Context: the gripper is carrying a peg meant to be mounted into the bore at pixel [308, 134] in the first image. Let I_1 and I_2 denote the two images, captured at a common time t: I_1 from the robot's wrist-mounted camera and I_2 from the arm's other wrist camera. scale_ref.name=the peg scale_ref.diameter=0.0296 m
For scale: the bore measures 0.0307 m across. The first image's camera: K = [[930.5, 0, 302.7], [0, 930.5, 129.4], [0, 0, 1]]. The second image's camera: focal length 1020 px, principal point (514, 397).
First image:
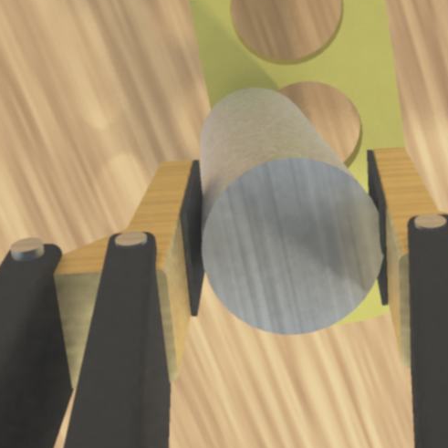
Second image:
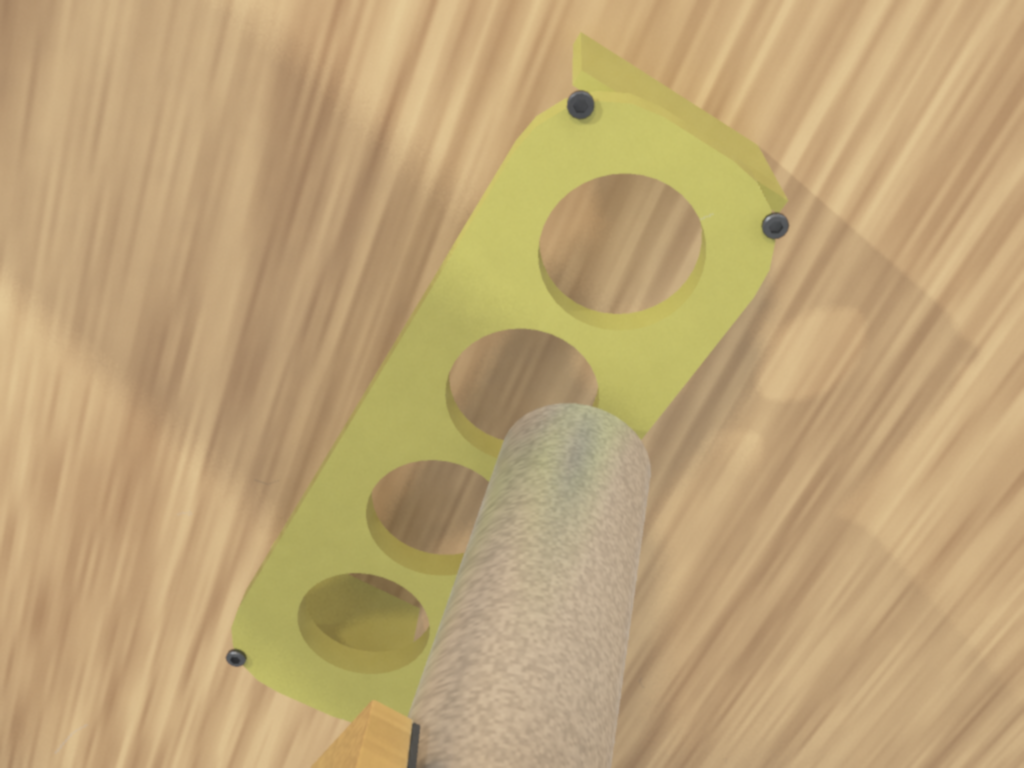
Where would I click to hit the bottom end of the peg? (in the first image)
(255, 141)
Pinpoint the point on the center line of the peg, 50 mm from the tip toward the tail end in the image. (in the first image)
(269, 180)
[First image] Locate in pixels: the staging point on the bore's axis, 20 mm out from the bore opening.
(311, 156)
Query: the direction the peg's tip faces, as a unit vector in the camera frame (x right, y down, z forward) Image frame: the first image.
[-0.11, -0.15, 0.98]
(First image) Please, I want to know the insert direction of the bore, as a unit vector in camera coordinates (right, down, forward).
[-0.04, -0.29, 0.96]
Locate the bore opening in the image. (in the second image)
(522, 397)
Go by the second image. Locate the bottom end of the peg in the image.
(574, 466)
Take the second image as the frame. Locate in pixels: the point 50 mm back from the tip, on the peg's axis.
(528, 657)
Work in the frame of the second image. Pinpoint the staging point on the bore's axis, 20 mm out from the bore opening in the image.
(516, 452)
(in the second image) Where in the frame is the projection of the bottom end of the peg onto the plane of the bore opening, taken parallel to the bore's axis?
(574, 442)
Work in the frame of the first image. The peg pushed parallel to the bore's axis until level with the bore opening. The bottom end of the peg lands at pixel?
(255, 132)
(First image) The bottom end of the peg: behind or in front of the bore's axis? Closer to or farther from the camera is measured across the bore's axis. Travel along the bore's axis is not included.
in front
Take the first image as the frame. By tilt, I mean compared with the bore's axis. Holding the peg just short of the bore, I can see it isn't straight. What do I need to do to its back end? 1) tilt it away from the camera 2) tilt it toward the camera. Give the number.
1
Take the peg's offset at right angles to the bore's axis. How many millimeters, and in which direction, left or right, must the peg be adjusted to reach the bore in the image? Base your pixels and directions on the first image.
14.6 mm, right
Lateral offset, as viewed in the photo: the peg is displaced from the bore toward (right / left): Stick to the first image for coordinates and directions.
Left
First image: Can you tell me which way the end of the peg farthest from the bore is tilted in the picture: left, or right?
Right
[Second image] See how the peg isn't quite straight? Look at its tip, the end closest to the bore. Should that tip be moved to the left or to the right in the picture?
Left
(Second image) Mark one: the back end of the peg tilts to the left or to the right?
left
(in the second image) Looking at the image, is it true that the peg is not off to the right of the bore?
No
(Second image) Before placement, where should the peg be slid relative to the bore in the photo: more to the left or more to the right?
It should be slid more to the left.
